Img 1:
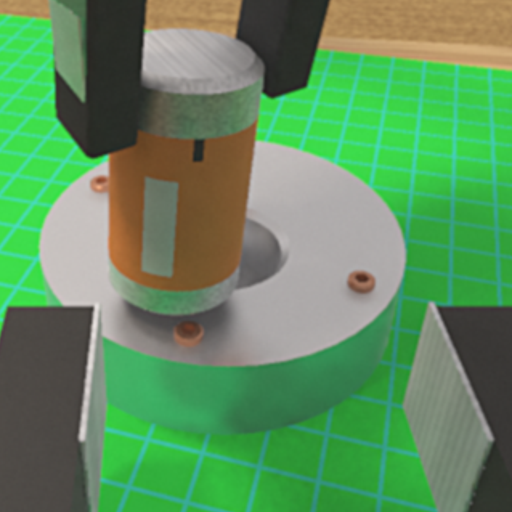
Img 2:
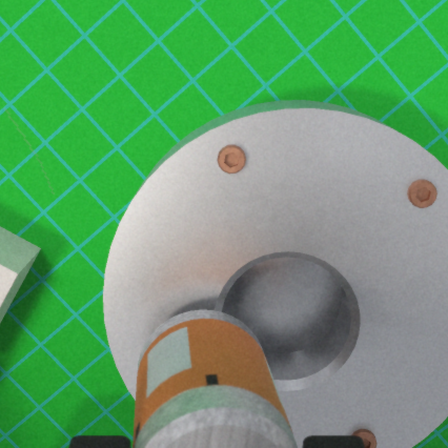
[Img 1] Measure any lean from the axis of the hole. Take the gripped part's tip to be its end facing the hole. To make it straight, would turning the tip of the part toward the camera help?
No

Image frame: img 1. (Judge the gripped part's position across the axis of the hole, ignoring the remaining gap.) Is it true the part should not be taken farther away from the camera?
No

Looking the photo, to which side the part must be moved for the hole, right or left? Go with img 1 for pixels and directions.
Right

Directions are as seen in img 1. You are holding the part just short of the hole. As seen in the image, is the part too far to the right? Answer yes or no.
No

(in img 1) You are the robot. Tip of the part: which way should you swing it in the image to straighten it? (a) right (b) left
a

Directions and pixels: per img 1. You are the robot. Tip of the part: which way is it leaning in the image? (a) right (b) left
b

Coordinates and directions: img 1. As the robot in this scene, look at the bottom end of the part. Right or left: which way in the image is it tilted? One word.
left
